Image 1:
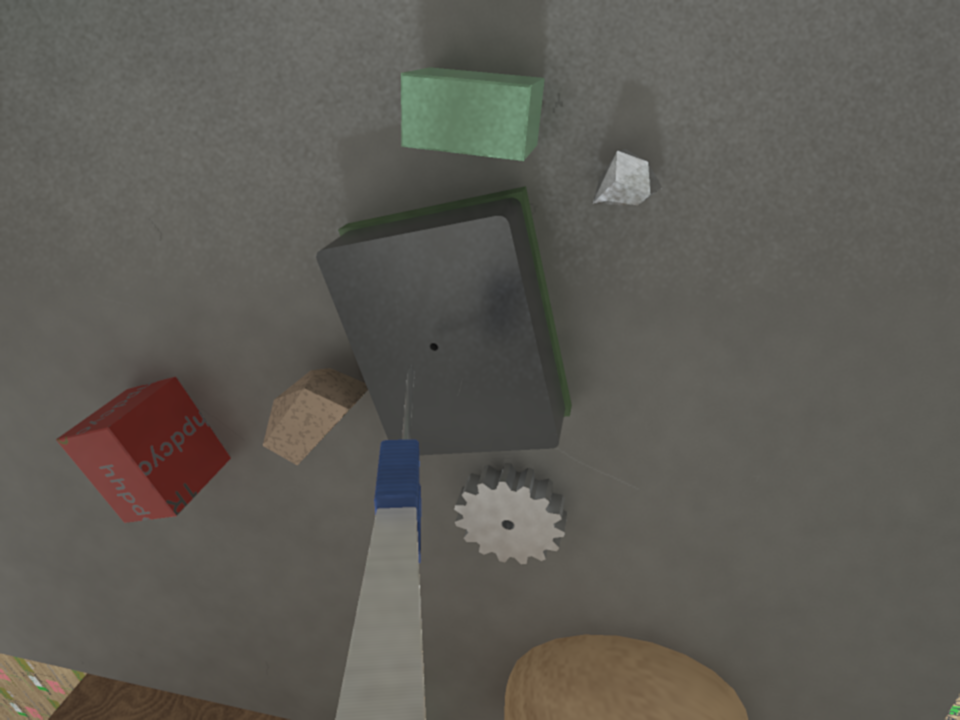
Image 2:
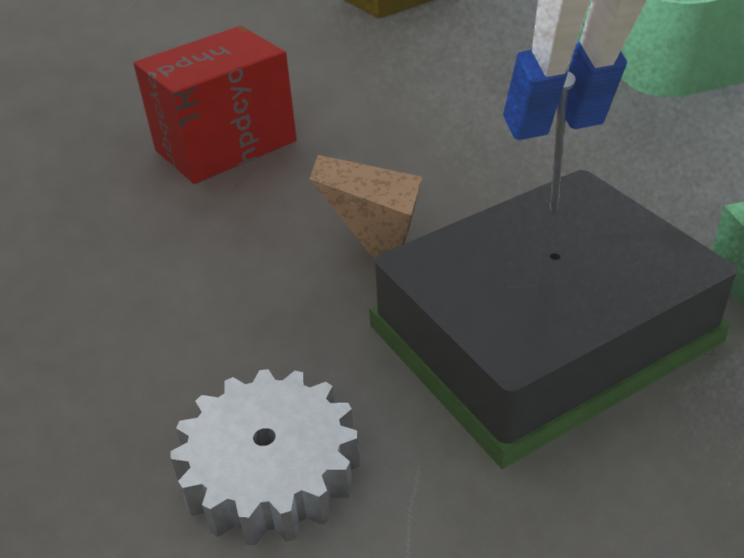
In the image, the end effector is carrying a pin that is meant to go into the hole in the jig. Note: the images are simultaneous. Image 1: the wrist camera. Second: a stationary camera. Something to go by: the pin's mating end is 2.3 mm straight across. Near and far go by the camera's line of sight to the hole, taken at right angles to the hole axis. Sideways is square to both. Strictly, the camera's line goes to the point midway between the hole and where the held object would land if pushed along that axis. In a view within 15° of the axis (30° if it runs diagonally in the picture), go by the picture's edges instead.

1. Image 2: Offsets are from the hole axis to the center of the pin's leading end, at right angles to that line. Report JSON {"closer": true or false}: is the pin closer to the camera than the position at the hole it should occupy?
{"closer": false}
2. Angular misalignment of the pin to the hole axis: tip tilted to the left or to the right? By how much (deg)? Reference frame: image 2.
Right, 1 degree
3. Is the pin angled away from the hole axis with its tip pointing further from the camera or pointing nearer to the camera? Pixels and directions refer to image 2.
Further
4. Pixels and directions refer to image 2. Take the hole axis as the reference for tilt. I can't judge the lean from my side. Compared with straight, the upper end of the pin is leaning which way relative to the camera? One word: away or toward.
toward
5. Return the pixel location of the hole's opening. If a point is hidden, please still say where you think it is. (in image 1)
(434, 346)
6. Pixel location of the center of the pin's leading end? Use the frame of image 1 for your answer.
(411, 365)
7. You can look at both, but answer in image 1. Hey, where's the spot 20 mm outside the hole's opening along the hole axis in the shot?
(414, 378)
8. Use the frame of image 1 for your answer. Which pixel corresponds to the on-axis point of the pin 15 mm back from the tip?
(409, 398)
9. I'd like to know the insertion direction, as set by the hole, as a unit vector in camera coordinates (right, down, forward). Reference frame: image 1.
[0.23, -0.50, 0.84]
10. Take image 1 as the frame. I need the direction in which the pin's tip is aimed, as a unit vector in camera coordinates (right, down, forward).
[-0.04, -0.66, 0.75]
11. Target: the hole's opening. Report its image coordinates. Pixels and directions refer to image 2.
(555, 256)
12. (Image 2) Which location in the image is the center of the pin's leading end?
(553, 215)
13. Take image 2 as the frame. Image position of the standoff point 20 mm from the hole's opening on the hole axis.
(562, 200)
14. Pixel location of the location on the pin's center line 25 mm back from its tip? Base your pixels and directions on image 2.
(557, 160)
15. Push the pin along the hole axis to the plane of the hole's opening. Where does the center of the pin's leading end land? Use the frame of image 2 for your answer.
(549, 249)
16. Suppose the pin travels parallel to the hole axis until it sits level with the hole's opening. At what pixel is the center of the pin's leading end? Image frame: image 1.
(424, 346)
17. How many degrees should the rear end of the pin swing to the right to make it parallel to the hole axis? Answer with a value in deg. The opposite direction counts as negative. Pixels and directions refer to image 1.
-19
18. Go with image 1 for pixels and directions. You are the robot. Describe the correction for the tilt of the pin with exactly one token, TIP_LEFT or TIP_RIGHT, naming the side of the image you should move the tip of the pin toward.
TIP_RIGHT
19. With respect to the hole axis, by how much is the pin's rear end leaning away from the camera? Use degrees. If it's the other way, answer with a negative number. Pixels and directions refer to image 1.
1
